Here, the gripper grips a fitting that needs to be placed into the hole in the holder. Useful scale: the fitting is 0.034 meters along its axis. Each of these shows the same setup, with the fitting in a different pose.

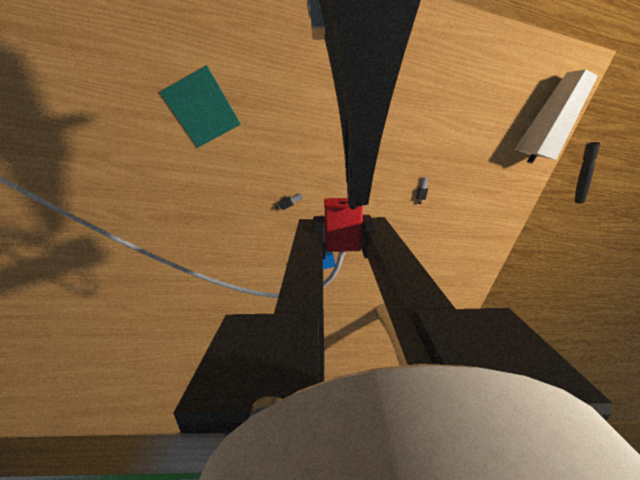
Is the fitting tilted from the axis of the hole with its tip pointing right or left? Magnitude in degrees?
Left, 3°
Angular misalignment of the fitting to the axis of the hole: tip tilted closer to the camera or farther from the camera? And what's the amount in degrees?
Farther, 31°
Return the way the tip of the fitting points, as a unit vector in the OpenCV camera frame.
[0.01, 0.54, 0.84]

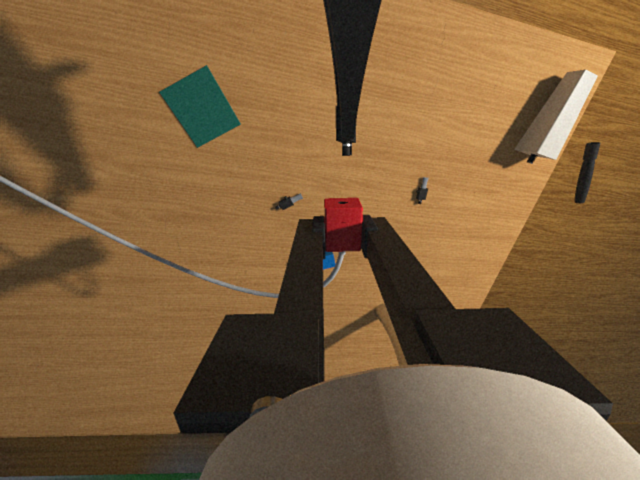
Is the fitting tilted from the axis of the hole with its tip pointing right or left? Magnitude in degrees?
Right, 1°
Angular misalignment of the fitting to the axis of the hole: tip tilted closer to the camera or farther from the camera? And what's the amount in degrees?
Closer, 15°
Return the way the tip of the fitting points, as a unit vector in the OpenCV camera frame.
[0.02, 0.98, 0.18]

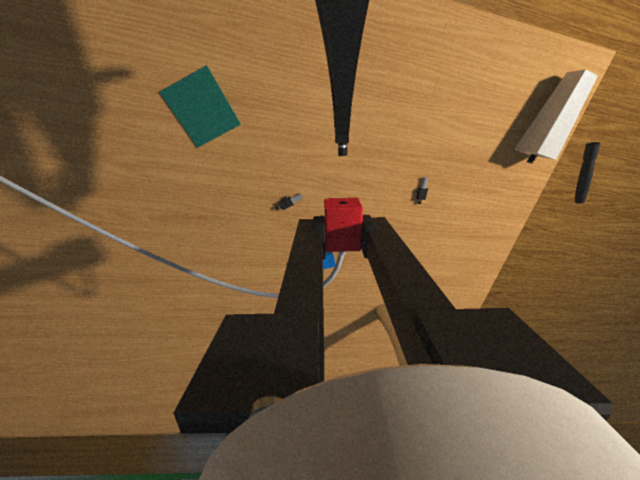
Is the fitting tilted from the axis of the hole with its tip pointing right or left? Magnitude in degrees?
Right, 2°
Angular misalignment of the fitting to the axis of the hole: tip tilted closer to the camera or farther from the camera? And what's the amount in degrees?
0°
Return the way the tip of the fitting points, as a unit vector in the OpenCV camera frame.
[0.06, 0.90, 0.42]

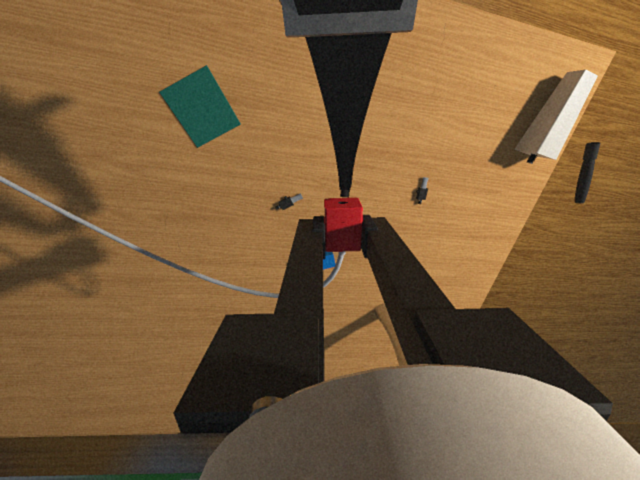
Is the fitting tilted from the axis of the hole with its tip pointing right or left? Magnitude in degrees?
Left, 5°
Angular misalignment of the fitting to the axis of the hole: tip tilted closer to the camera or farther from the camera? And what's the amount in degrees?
Closer, 5°
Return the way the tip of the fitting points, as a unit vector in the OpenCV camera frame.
[-0.08, 0.93, 0.36]

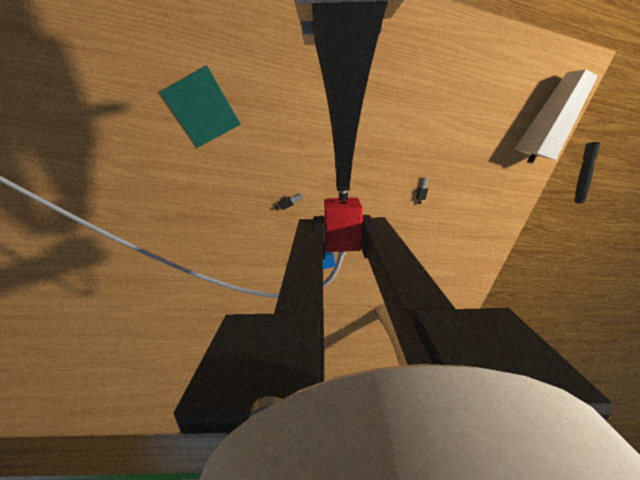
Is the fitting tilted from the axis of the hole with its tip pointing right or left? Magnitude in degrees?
0°
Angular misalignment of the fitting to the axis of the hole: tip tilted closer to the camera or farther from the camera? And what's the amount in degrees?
0°
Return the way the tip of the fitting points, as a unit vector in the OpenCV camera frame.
[0.02, 0.90, 0.43]

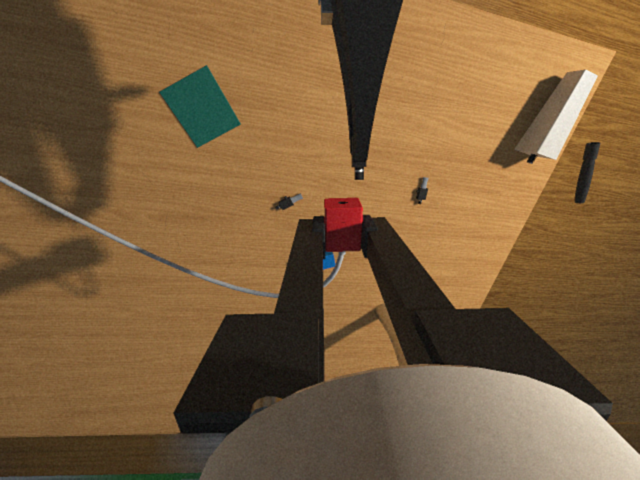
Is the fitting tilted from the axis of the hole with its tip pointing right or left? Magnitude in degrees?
Right, 1°
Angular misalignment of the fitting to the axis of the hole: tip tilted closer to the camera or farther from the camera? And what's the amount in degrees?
Closer, 10°
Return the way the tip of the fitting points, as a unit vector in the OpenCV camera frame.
[0.03, 0.96, 0.27]

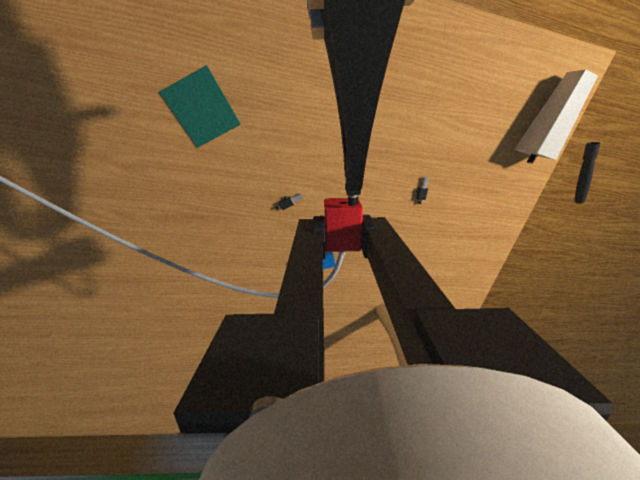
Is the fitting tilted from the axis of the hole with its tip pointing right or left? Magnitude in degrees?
0°
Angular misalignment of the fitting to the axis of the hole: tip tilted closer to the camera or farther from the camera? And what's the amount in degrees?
Farther, 1°
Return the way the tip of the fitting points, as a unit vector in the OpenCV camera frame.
[0.02, 0.89, 0.45]

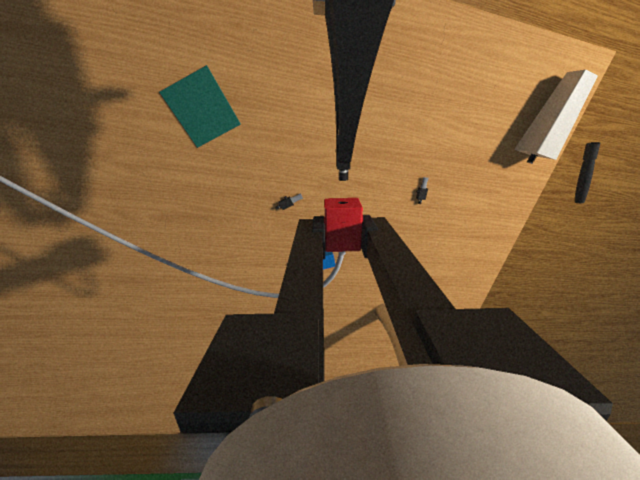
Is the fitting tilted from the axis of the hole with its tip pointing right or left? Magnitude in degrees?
0°
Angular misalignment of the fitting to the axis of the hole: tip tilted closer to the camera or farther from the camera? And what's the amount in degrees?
0°
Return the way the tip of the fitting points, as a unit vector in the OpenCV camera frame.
[0.03, 0.90, 0.43]
